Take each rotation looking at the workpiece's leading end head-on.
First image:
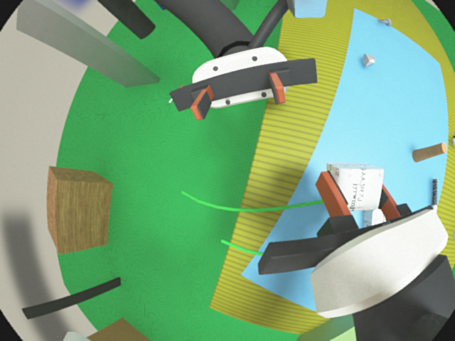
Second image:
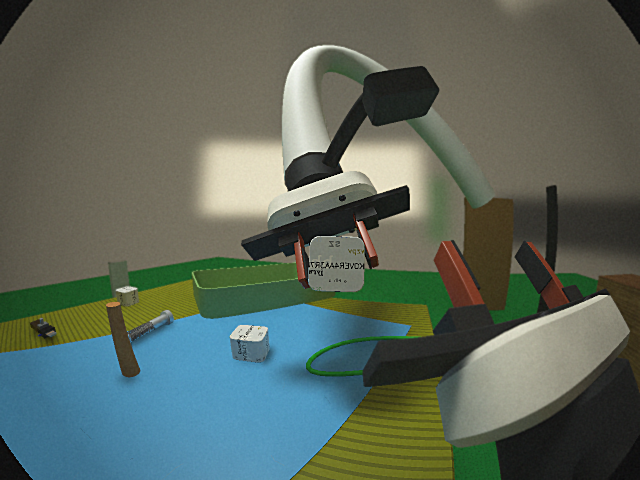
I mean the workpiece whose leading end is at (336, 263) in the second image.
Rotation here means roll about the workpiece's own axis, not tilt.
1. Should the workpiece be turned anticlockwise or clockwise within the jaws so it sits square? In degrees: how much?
Anticlockwise, 19°
